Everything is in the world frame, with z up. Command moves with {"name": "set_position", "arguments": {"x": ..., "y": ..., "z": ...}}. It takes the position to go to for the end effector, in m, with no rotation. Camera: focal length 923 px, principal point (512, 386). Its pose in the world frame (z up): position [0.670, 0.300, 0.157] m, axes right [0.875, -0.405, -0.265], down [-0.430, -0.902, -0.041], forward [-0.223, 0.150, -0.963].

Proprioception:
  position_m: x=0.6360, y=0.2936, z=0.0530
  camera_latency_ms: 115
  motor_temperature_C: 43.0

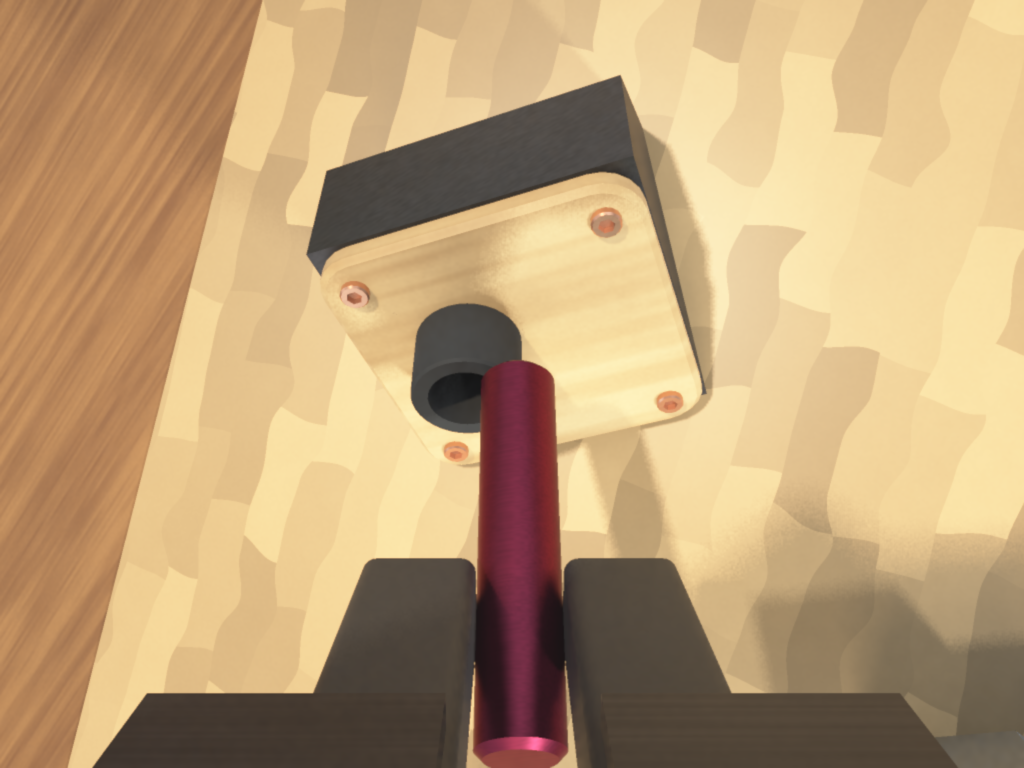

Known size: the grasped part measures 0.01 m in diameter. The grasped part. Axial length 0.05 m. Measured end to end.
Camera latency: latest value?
115 ms
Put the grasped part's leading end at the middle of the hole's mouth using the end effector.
{"name": "set_position", "arguments": {"x": 0.6270, "y": 0.2949, "z": 0.0491}}
